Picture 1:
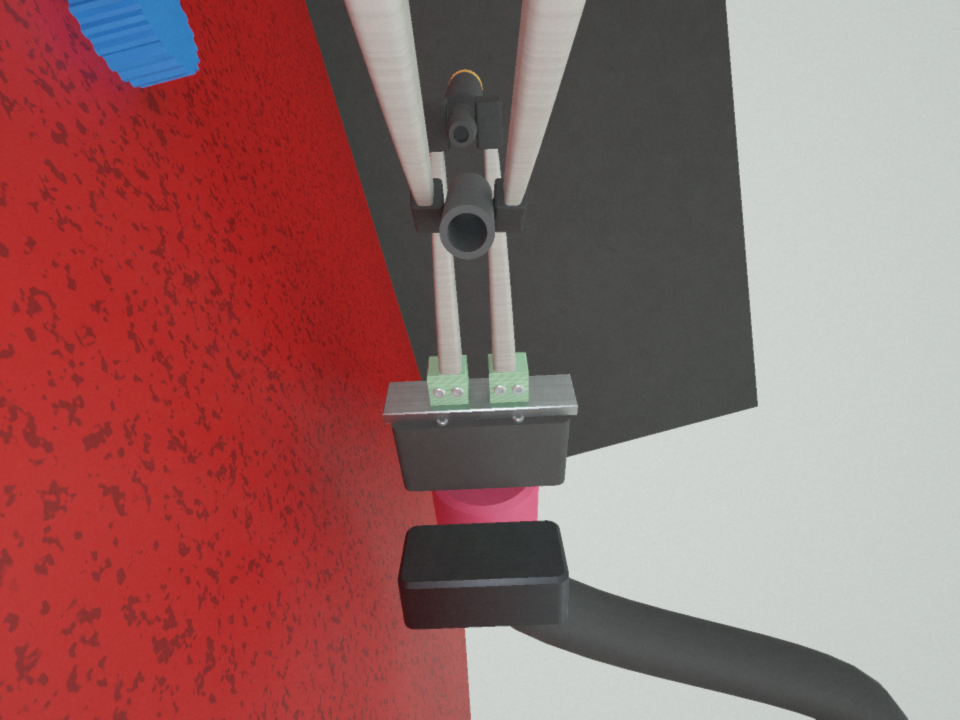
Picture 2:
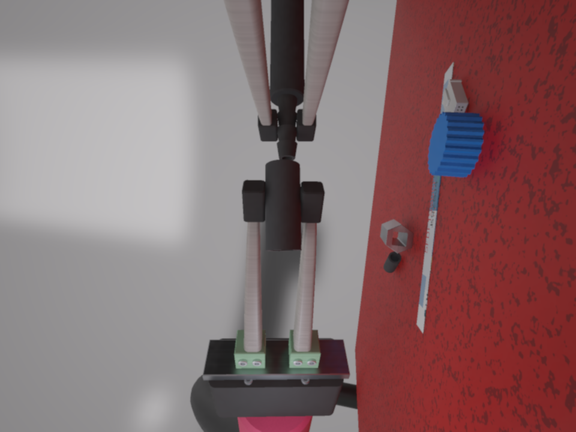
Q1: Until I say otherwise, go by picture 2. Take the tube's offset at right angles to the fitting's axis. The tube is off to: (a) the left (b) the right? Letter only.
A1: a

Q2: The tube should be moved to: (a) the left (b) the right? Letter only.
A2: b

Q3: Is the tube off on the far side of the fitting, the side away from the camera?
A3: No
